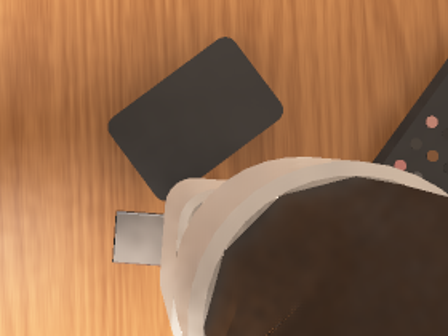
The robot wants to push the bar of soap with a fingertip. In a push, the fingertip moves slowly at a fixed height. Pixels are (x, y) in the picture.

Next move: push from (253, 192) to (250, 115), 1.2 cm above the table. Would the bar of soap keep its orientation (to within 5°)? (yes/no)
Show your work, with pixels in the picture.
In the picture, it goes mostly up.
The center of mass is at (193, 119).
The push's line passes right of the center of mass.
Pushing up, right of the center of mass, turns it counterclockwise.
Answer: no
